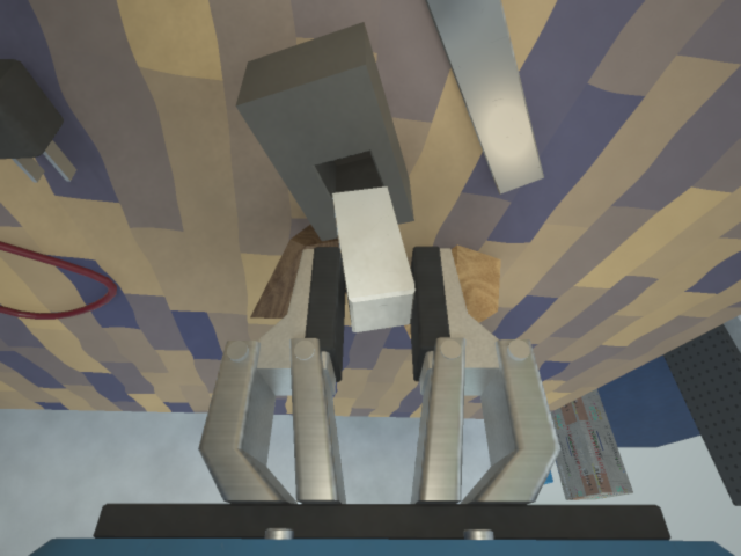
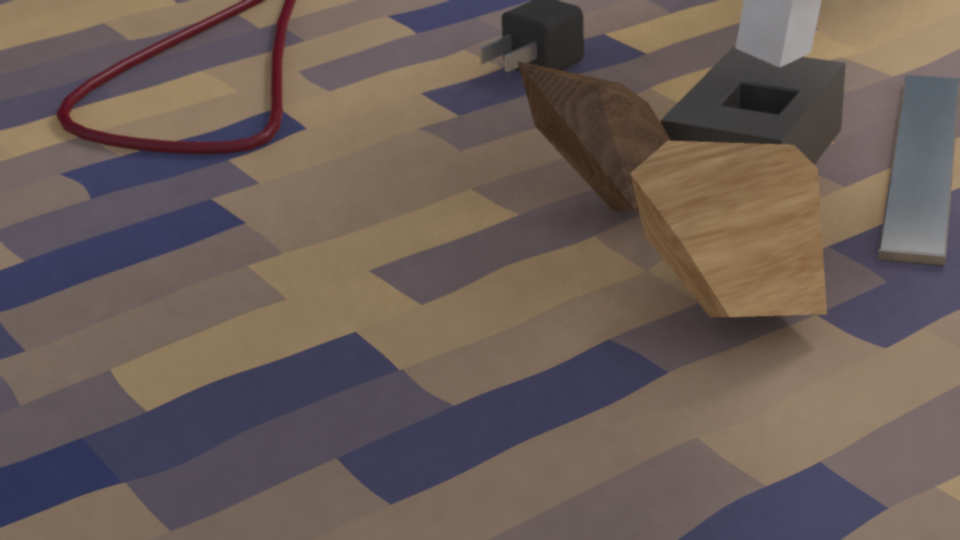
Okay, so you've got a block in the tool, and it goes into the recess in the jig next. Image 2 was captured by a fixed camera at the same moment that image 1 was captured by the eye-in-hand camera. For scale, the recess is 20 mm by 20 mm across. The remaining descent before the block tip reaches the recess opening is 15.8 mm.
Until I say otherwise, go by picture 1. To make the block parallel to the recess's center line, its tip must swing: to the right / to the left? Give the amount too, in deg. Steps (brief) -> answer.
Tip at [360, 208]
30 mm back along its center line: [375, 280]
If it were straight, that would be at [362, 283]
The difference has a component of 13.6 px to the right
At about 3.45 px/mm, that's 13.6 / 3.45 = 3.9 mm
Its tail end leans asin(3.9 / 30) = 7° that way, so its tip points to the left
So: 7 degrees right
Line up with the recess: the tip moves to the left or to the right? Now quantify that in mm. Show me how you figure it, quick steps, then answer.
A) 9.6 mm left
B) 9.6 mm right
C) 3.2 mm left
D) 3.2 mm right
Tip at [360, 208], recess at [351, 180]
Gap along the axis ≈ 15.8 mm
Pushed straight in, it lands at [360, 176]
Its miss has a component of 8.9 px to the right
Scale that way ≈ 2.8 px/mm
Offset = 8.9 / 2.8 = 3.2 mm
So: C
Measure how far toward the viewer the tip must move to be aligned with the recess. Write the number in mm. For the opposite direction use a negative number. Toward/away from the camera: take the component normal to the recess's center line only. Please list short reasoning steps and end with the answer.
Picture 1: tip at [360, 208], recess at [351, 180]
Picture 2: tip at [772, 52], recess at [759, 97]
Let g be the gap along the axis, d the offset away from picture 1's camera, and s the offset to the right in picture 1
s ≈ 3.2 mm
In picture 1 it looks 9.0 mm out along the axis: 0.67 g + 0.74 d - 0.01 s = 9.0
In picture 2 it looks 14.4 mm out along the axis: 0.91 g - 0.32 d - 0.24 s = 14.4
Solving: g = 15.9 mm, d = -2.2 mm
So: -2.2
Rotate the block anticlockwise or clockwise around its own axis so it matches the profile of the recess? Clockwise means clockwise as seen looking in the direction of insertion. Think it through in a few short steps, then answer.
Across its tip, its midline runs from [337, 211] to [383, 205]
Matched to the recess, that would run from [338, 216] to [382, 200]
So it's rolled about 16° clockwise
So: Anticlockwise
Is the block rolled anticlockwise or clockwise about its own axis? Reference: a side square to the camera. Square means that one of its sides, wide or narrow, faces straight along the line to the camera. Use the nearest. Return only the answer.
Clockwise
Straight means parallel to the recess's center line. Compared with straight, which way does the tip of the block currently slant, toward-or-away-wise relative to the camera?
Away from the camera
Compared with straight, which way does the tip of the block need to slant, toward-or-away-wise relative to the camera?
Toward the camera
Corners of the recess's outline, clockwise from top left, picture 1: [314, 166], [369, 151], [385, 193], [335, 205]
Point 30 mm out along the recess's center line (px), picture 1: [351, 246]
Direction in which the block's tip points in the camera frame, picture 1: [-0.16, -0.79, 0.59]
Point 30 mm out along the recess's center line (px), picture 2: [762, 10]
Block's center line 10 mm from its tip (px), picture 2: [778, 24]
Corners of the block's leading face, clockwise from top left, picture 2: [738, 50], [767, 37], [806, 54], [778, 68]
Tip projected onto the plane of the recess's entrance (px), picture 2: [770, 97]
